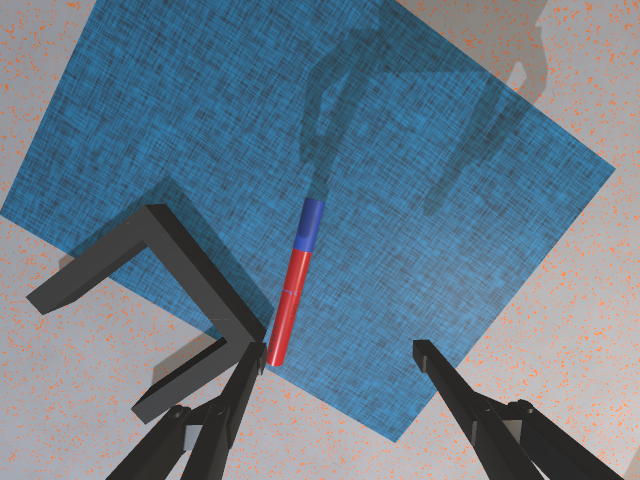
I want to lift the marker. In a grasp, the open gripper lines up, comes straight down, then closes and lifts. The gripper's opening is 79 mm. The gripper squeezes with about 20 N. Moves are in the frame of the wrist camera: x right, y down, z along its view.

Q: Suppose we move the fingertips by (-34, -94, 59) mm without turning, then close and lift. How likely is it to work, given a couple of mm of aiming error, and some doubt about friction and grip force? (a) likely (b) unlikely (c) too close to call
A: c
